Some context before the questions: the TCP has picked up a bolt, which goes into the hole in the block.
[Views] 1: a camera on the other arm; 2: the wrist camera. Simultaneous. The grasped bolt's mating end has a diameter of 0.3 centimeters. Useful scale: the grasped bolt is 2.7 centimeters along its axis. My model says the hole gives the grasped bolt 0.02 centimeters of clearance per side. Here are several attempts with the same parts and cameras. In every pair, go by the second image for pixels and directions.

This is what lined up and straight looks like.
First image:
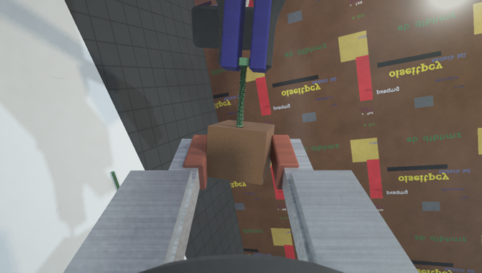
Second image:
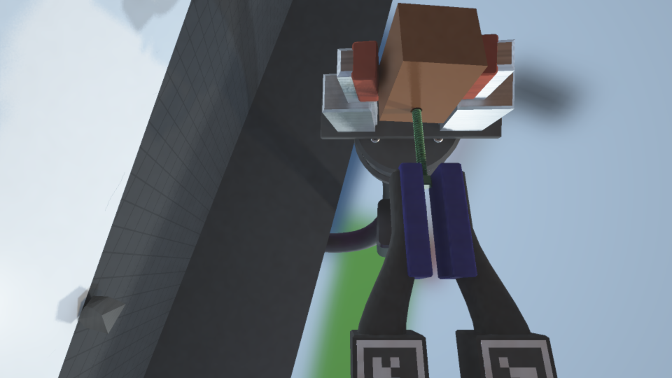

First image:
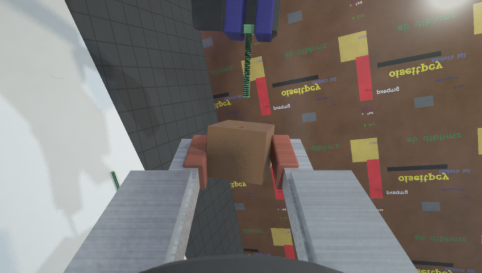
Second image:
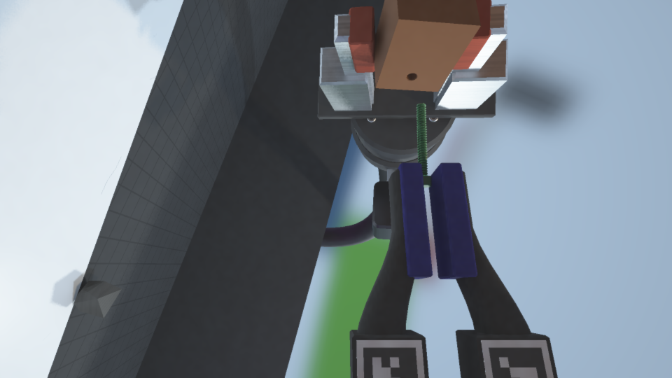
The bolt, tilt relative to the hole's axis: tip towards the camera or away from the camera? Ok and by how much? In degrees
8 degrees towards
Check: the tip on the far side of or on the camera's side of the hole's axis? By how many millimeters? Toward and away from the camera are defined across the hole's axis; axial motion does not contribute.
1 mm to the camera's side
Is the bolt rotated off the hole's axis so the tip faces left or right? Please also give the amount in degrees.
4 degrees right
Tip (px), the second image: (420, 104)

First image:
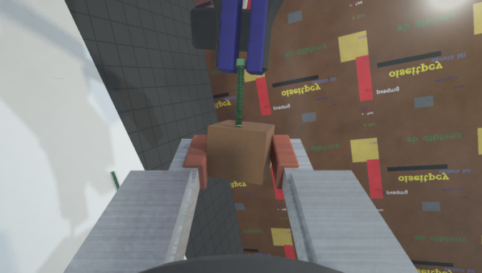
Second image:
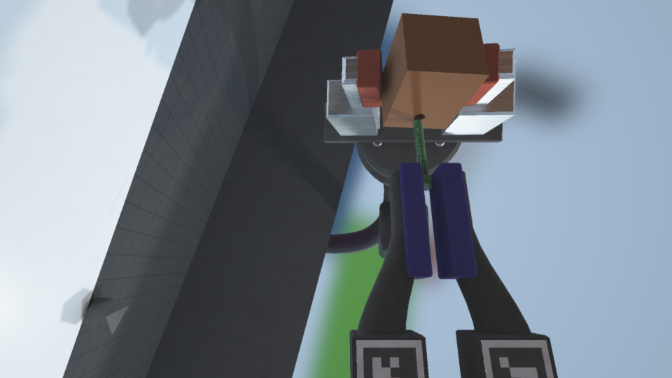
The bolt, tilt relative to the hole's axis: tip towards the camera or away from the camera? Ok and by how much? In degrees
13 degrees away
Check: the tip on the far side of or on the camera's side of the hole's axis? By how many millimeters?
2 mm to the far side
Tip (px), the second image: (417, 121)
